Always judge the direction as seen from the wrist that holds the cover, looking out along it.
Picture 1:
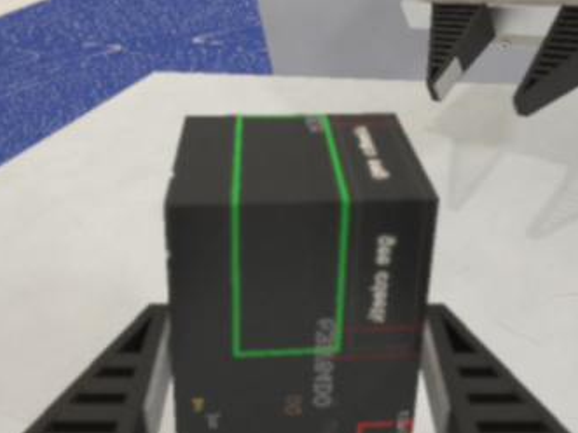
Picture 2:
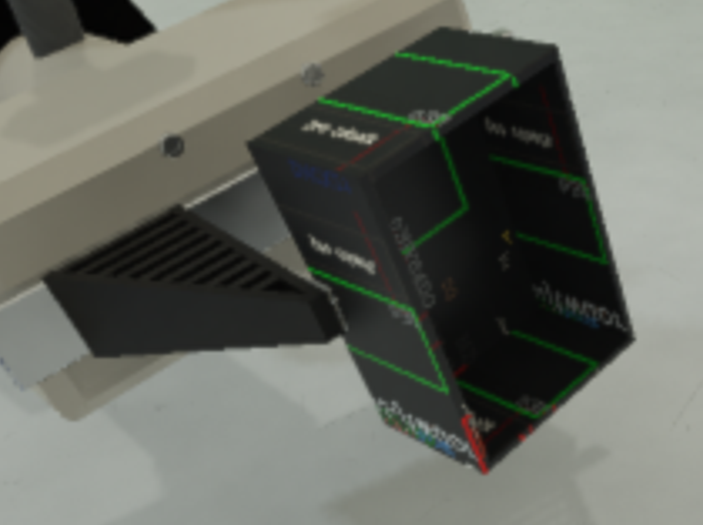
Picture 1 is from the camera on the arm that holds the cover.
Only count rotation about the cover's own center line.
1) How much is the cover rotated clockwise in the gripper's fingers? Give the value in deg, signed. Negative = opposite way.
1
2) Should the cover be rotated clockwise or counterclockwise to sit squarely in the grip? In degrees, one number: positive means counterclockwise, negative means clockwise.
1
